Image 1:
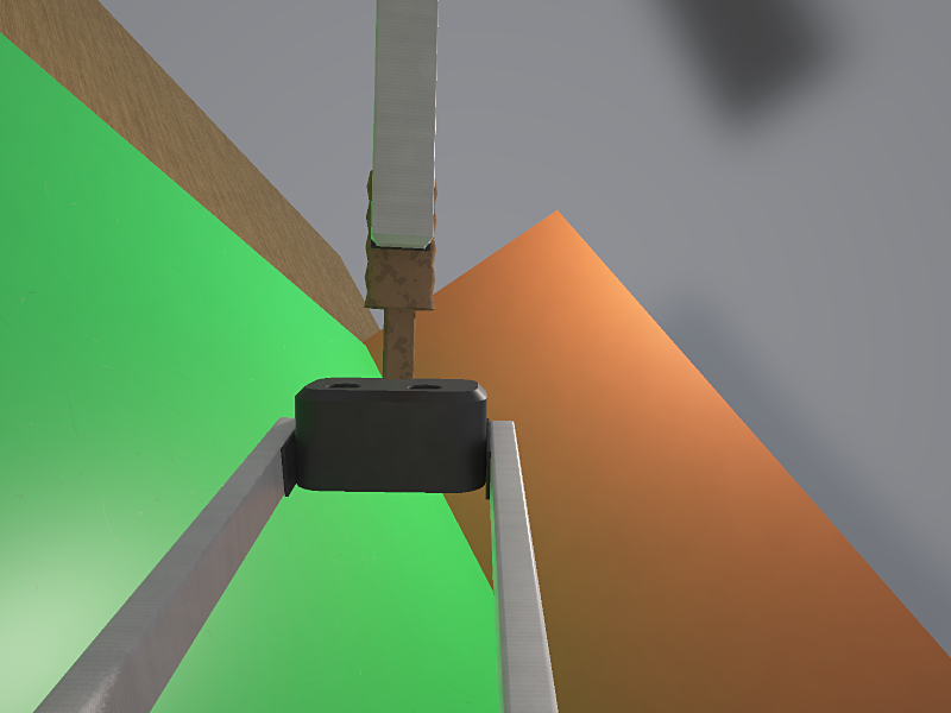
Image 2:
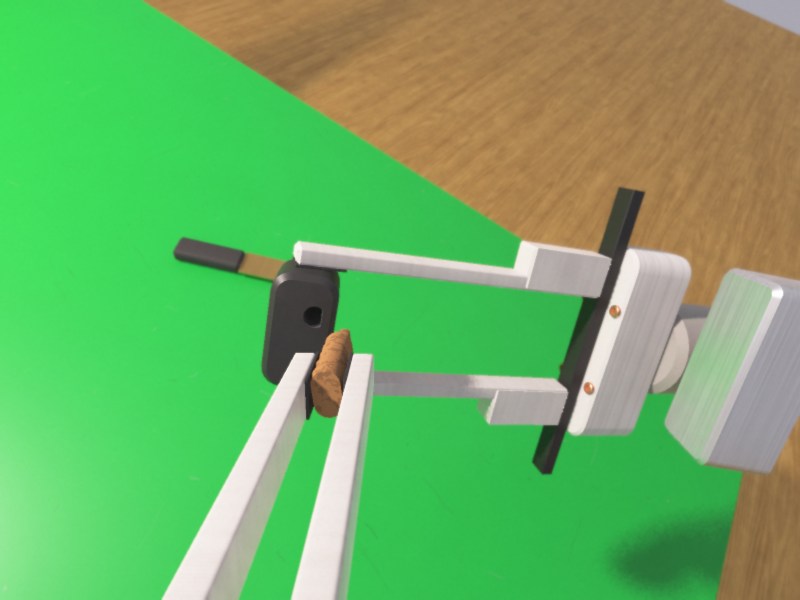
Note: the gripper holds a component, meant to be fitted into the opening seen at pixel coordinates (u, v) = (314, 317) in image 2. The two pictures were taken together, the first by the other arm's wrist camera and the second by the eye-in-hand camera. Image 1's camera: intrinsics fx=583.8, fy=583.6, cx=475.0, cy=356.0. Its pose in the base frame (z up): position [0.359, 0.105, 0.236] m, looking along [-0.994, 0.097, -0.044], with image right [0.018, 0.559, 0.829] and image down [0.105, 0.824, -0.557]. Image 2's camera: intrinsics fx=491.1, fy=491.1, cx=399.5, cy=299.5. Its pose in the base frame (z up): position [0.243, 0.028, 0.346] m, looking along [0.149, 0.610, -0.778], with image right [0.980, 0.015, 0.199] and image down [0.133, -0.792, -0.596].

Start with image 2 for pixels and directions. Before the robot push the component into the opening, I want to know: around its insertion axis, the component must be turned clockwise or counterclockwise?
Clockwise

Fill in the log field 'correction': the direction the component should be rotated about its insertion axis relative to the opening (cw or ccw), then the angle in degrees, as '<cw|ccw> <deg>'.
cw 17

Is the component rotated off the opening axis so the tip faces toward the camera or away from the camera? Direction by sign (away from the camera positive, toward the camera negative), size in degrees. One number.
1

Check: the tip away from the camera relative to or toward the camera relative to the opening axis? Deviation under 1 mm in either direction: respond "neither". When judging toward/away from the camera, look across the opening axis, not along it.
Away

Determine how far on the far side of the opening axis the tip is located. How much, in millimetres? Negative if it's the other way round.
4.7

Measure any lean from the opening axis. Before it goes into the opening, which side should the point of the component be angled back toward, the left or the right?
It should be angled back toward the left.

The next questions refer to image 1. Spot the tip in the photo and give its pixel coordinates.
[398, 379]

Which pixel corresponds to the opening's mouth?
[424, 387]

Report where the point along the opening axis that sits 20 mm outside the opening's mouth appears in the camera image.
[425, 288]

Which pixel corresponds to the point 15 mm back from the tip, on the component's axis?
[400, 298]

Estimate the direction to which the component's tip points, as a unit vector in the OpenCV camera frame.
[-0.02, 1.00, -0.01]

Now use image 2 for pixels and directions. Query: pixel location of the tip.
[345, 337]

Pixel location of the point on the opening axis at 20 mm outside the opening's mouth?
[309, 342]

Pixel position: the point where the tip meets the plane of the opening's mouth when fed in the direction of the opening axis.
[345, 333]

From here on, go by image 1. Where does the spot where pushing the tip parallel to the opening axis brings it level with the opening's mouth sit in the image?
[398, 395]
